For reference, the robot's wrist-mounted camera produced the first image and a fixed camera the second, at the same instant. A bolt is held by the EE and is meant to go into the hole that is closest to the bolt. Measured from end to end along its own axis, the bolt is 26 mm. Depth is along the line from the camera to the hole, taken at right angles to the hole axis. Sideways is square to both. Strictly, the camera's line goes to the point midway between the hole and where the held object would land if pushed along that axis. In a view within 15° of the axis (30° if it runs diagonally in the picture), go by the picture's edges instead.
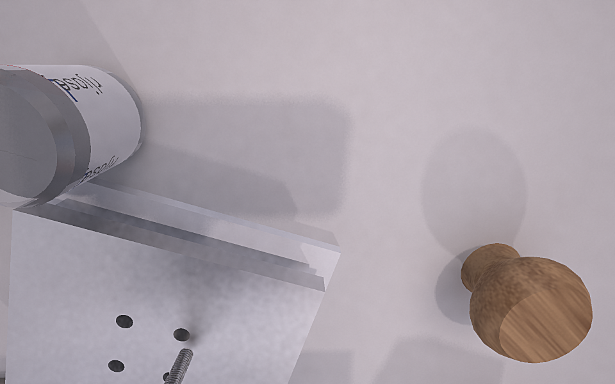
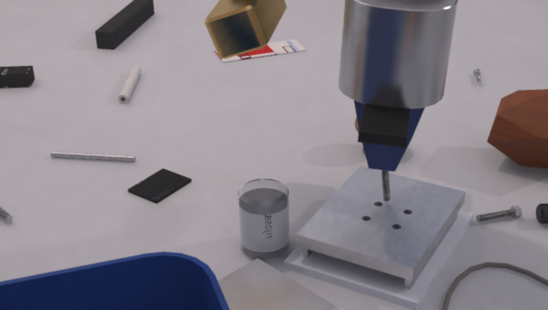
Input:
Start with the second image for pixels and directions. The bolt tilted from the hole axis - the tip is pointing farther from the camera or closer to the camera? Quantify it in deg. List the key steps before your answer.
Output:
If it were straight, the bolt would be seen about 58° from end-on
It's seen about 59° from end-on
Its tail end leans 59 - 58 = 1° farther from the camera, so its tip points closer to the camera
Answer: 1 degree closer
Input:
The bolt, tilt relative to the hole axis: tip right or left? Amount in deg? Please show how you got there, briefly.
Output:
Tip at (387, 200)
10 mm back along its center line: (385, 184)
If it were straight, that would be at (387, 184)
The difference has a component of 2.1 px left
At about 1.88 px/mm, that's 2.1 / 1.88 = 1.1 mm
Its tail end leans asin(1.1 / 10) = 6° that way, so its tip points right
Answer: 6 degrees right
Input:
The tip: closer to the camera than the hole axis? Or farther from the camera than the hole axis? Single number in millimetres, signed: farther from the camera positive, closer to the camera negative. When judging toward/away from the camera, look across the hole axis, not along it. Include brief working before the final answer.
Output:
The second image: tip at (387, 200), hole at (378, 204)
The first image: tip at (186, 353), hole at (181, 335)
Let g be the gap along the axis, d the offset away from the second image's camera, and s the offset to the right in the second image
s ≈ 4.6 mm
In the second image it looks 2.5 mm out along the axis: 0.85 g + 0.53 d = 2.5
In the first image it looks 3.3 mm across the axis (right is positive): 0.88 d + 0.47 s = 3.3
Solving: g = 2.1 mm, d = 1.3 mm
Answer: 1.3
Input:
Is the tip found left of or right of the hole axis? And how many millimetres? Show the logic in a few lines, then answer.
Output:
Tip at (387, 200), hole at (378, 204)
Gap along the axis ≈ 2.2 mm
Pushed straight in, it lands at (386, 203)
Its miss has a component of 8.6 px right
Scale that way ≈ 1.85 px/mm
Offset = 8.6 / 1.85 = 4.6 mm
Answer: 4.6 mm right
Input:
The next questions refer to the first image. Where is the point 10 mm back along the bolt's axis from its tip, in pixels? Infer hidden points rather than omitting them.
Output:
(174, 380)
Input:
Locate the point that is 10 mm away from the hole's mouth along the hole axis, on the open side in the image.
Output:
(169, 363)
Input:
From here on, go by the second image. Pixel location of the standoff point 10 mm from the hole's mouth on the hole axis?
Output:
(379, 188)
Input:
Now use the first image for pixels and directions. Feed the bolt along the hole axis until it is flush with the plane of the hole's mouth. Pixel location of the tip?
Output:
(189, 347)
